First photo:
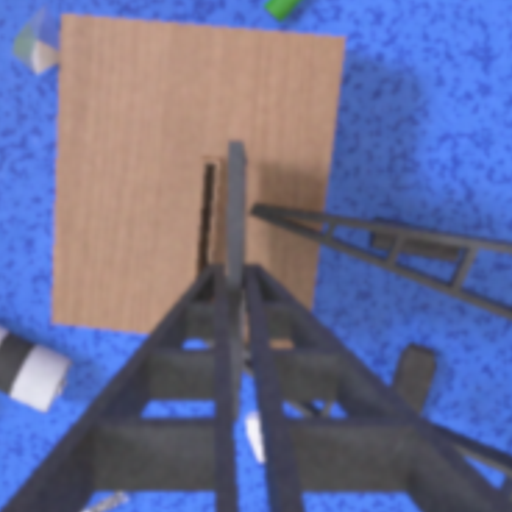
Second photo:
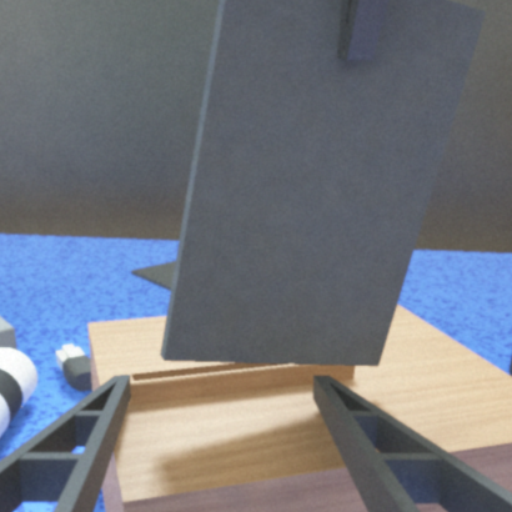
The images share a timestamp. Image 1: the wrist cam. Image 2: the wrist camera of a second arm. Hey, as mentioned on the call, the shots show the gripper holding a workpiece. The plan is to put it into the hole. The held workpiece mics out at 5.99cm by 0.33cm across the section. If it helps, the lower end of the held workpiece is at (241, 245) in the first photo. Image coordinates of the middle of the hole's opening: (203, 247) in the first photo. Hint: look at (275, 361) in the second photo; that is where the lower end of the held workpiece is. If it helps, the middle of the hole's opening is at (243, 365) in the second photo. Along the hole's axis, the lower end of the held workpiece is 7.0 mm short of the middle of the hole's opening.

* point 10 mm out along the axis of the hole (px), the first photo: (201, 255)
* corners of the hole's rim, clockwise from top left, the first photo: (204, 162), (216, 163), (202, 327), (191, 326)
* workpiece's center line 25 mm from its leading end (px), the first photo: (239, 252)
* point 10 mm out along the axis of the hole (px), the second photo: (244, 331)
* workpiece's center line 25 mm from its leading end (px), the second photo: (298, 265)
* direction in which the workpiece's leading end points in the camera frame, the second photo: [-0.17, 0.93, 0.34]
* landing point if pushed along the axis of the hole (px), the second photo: (274, 386)
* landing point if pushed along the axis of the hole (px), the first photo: (241, 239)
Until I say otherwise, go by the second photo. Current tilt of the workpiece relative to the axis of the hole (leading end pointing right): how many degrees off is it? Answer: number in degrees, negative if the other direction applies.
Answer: -10
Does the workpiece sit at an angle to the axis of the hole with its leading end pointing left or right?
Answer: left
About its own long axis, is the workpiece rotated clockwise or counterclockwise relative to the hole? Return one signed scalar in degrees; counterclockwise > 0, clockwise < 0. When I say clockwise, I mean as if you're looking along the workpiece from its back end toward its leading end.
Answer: 5
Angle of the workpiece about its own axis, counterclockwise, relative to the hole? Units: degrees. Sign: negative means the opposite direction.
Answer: 5
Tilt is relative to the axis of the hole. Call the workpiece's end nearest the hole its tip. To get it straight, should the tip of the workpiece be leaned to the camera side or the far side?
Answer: Lean it 3° to the far side.
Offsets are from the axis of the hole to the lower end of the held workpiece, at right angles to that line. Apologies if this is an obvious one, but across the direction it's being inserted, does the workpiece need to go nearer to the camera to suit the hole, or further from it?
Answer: further
